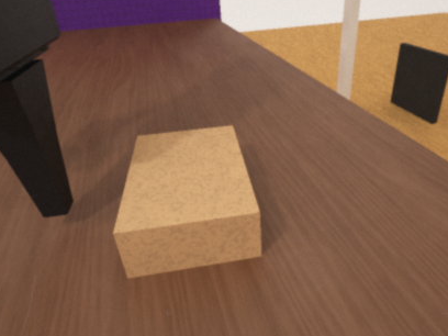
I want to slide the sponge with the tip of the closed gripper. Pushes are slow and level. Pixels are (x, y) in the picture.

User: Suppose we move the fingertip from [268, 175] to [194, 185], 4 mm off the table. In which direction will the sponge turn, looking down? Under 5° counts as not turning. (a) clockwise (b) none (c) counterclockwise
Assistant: c
